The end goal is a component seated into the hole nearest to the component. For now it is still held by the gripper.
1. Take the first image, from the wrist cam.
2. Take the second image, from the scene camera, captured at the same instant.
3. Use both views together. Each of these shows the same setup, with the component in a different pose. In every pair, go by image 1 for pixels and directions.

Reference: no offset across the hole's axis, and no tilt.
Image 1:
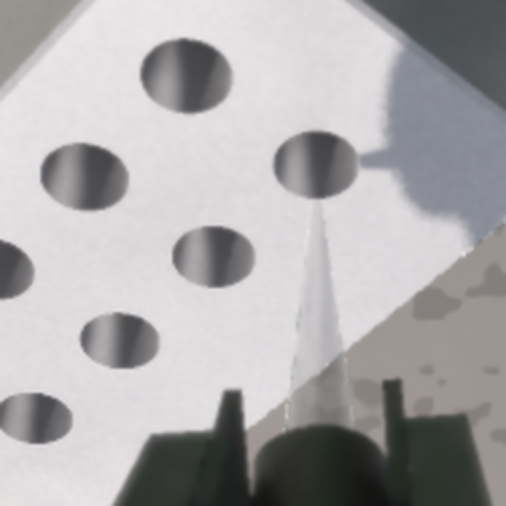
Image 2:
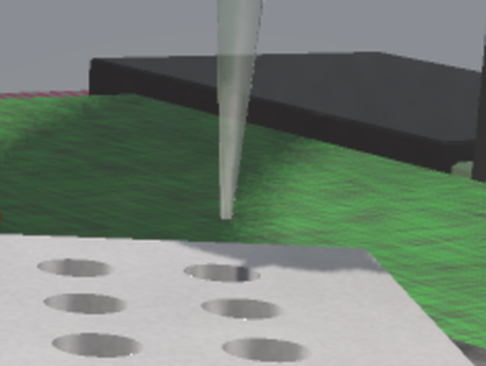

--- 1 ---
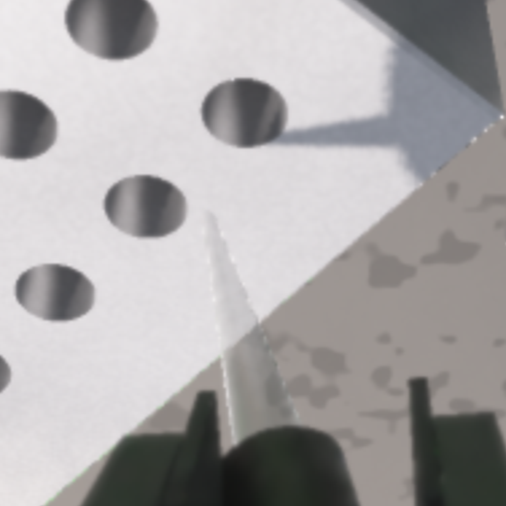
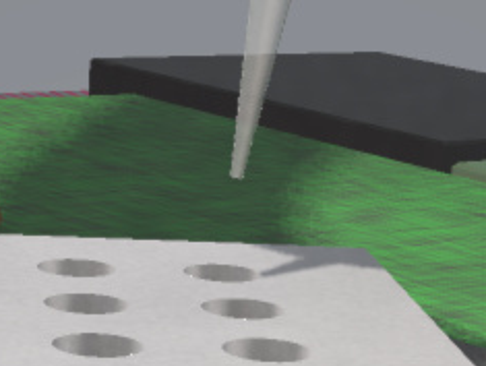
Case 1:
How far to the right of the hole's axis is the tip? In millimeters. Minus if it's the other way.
-2.8

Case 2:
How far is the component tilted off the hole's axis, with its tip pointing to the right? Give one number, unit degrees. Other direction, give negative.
-12
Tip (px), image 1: x=208, y=216
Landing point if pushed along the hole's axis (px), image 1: x=213, y=144
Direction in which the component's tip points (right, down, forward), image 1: [-0.28, -0.63, 0.72]
